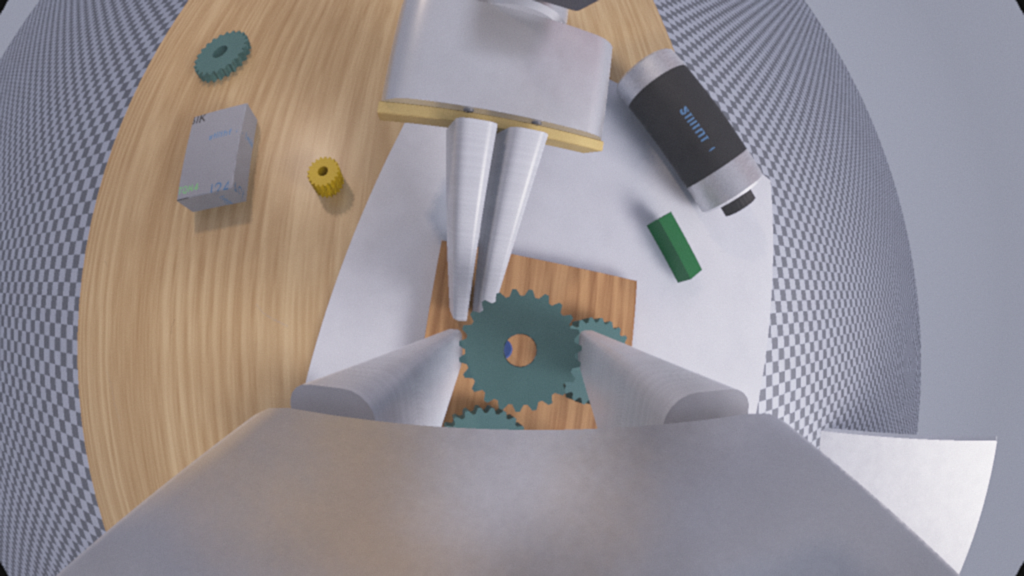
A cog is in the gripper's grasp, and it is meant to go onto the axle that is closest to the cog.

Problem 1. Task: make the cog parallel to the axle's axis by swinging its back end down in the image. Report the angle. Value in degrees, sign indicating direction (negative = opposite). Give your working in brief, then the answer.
Leading end at (520,350)
10 mm back along its center line: (520,350)
If it were straight, that would be at (526,350)
The difference has a component of 0.2 px up in the image
At about 2.31 px/mm, that's 0.2 / 2.31 = 0.1 mm
Its back end leans asin(0.1 / 10) = 1° that way, so its leading end points down in the image
Answer: 1

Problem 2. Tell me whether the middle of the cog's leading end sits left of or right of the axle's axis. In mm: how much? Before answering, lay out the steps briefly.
Leading end at (520,350), axle at (502,349)
Gap along the axis ≈ 27.2 mm
Pushed straight on, it lands at (506,349)
Its miss has a component of 3.9 px right
Scale that way ≈ 1.84 px/mm
Offset = 3.9 / 1.84 = 2.1 mm
Answer: Right, 2.1 mm

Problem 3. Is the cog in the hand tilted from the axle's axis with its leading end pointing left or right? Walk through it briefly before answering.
Leading end at (520,350)
10 mm back along its center line: (520,350)
If it were straight, that would be at (526,350)
The difference has a component of 6.0 px left
At about 2.23 px/mm, that's 6.0 / 2.23 = 2.7 mm
Its back end leans asin(2.7 / 10) = 16° that way, so its leading end points right
Answer: Right
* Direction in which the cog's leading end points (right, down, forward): [0.02, 0.17, 0.99]
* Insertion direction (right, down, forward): [-0.25, 0.16, 0.96]
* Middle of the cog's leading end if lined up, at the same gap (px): (515,349)
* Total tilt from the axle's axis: 16°
